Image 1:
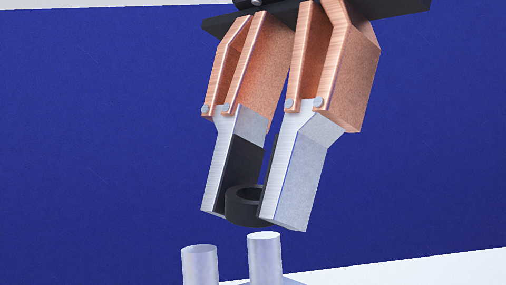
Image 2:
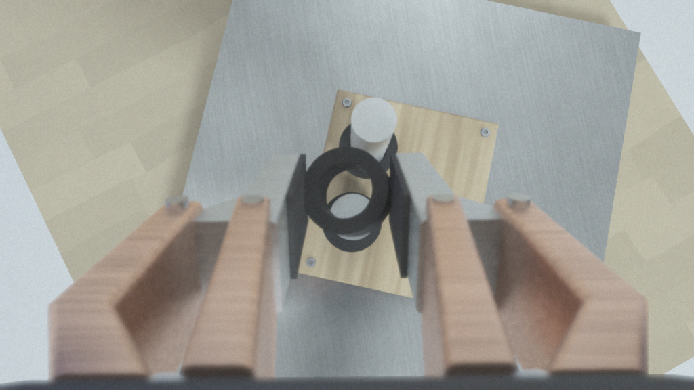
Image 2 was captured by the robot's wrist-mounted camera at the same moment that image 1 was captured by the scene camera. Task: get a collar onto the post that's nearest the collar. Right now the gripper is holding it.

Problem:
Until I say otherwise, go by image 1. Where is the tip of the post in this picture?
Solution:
(263, 235)
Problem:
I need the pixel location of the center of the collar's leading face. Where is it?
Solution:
(253, 216)
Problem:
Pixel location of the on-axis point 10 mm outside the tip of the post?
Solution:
(262, 212)
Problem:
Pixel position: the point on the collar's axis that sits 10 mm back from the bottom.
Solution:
(254, 194)
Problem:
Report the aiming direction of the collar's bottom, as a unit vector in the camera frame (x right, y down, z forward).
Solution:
[-0.05, 0.96, 0.27]
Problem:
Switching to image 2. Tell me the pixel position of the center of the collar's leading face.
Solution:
(352, 195)
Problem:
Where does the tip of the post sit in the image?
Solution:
(352, 216)
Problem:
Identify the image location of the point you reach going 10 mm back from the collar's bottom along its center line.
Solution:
(344, 190)
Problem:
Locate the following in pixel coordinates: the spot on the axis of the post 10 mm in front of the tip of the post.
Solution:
(353, 215)
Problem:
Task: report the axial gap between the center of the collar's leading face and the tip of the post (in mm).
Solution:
9 mm
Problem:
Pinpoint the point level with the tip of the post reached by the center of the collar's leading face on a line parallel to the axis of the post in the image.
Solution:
(351, 198)
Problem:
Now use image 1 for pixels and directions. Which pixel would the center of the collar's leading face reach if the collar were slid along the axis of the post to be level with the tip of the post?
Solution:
(254, 237)
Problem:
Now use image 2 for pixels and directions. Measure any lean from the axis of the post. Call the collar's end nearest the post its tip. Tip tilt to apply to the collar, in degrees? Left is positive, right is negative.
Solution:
+13°
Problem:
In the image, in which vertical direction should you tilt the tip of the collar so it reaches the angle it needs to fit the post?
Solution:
Up
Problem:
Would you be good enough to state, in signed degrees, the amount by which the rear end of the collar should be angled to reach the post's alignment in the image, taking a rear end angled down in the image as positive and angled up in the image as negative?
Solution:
+4°
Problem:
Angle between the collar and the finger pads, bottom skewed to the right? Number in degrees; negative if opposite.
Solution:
13
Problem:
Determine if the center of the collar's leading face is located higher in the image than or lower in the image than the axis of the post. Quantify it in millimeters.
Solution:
Higher, 6 mm
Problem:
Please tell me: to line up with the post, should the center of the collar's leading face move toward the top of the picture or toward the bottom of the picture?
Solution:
Down
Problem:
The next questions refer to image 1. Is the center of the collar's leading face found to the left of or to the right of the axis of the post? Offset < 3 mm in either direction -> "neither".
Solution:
Left
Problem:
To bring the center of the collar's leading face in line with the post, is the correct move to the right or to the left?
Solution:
Right
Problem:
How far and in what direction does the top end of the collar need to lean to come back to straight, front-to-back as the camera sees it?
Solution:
12° away from the camera
